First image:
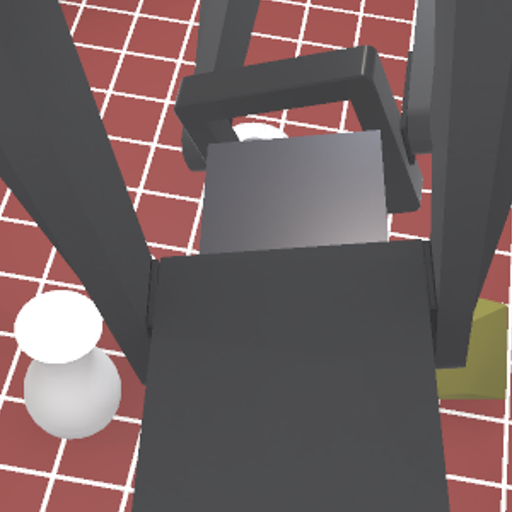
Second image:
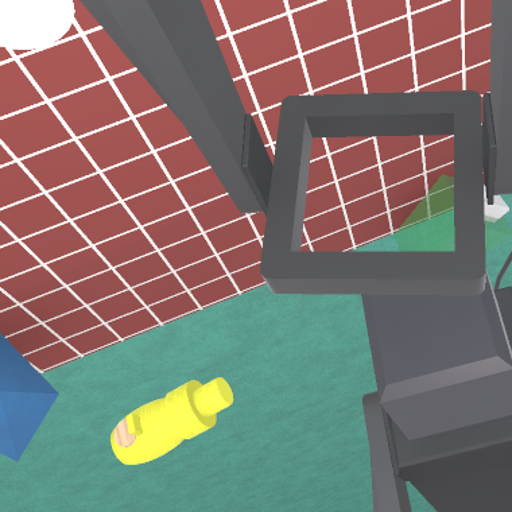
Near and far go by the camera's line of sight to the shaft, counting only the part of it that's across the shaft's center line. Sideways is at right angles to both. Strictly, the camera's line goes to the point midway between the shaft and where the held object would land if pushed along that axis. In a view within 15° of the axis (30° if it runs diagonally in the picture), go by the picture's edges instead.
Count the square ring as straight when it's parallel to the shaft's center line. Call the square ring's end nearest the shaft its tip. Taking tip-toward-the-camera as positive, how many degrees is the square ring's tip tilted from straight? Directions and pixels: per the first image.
-8 degrees

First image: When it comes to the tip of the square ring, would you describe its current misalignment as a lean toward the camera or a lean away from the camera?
Away

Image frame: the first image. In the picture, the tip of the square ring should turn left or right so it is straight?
right

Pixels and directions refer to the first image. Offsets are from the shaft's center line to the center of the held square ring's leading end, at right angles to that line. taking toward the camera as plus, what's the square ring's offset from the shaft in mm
-13.1 mm
